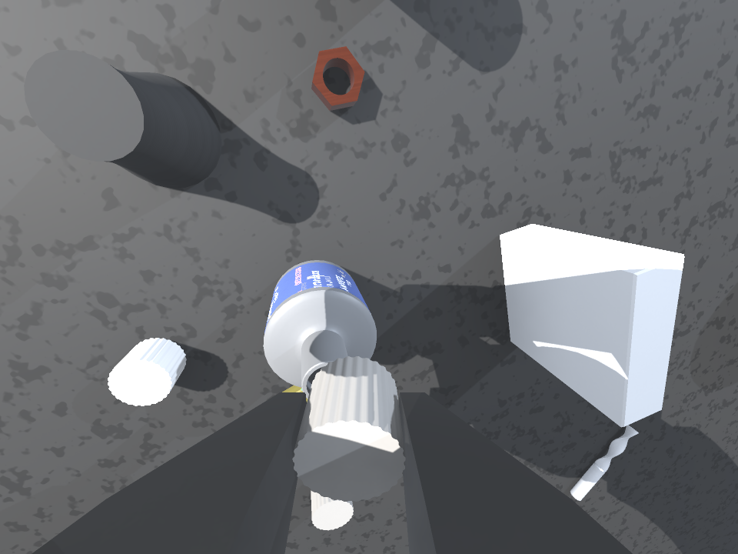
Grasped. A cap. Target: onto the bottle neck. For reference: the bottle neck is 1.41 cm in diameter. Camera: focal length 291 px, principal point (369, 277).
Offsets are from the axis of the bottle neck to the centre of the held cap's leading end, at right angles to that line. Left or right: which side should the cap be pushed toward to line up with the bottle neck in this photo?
left
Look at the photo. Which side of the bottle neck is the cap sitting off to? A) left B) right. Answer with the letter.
B
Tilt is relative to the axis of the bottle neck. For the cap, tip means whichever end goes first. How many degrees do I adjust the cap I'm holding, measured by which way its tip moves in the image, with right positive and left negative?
-12.7°
